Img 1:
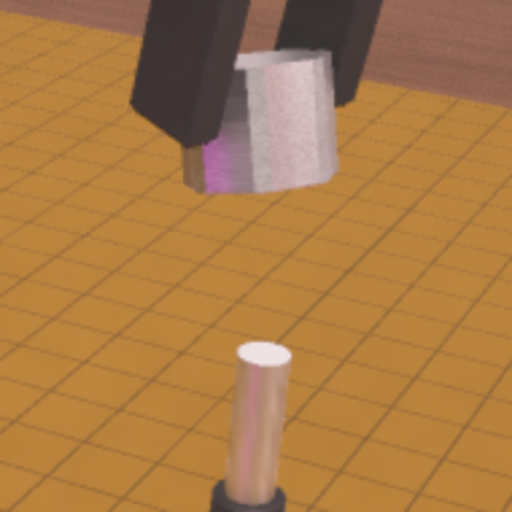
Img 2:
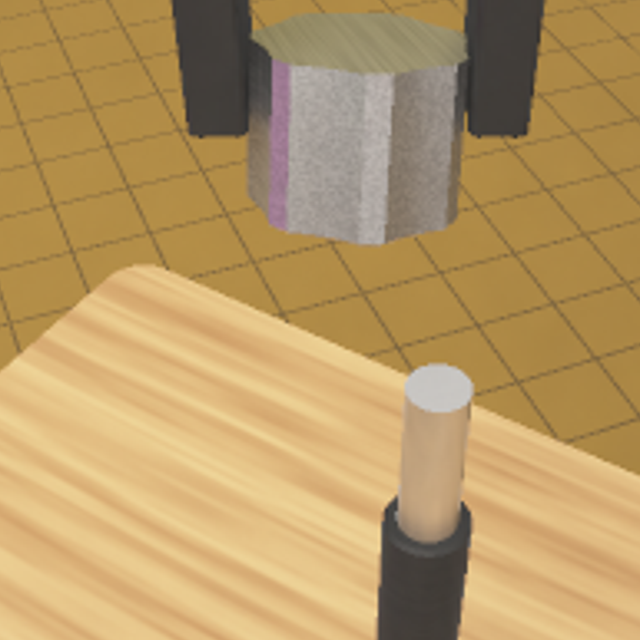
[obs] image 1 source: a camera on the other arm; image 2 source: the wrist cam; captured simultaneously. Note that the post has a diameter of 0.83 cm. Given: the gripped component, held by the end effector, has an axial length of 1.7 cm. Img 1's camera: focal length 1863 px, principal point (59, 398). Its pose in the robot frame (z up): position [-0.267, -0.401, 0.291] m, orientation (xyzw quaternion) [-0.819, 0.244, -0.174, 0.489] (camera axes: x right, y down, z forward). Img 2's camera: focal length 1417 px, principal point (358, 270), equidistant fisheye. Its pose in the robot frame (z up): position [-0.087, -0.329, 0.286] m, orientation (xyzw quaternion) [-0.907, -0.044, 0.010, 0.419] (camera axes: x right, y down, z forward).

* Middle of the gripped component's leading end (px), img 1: (261, 181)
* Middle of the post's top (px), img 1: (264, 353)
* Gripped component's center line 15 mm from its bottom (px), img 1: (253, 76)
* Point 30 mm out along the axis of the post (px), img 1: (284, 173)
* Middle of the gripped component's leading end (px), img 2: (355, 201)
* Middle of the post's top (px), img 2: (439, 387)
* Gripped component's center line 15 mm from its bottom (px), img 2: (361, 63)
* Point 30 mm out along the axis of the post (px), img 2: (455, 191)
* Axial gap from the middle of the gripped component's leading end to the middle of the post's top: 32.7 mm
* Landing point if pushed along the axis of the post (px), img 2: (350, 419)
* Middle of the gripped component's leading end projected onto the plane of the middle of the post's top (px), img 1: (240, 384)
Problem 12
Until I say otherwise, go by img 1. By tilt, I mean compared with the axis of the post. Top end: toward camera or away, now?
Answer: away
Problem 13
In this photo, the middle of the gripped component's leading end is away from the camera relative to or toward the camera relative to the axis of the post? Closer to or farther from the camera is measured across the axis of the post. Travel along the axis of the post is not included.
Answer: Toward
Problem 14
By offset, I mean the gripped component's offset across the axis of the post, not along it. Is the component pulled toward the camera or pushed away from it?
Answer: pulled
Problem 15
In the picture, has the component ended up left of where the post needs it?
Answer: Yes
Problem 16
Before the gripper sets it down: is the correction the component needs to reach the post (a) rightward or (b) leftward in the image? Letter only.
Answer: a
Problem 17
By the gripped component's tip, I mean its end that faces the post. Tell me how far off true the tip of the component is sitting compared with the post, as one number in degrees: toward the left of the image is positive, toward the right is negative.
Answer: -10°
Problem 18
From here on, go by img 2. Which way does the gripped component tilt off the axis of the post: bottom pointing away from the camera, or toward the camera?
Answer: Toward
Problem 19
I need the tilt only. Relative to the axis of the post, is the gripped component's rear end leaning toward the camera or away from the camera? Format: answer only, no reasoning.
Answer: Away
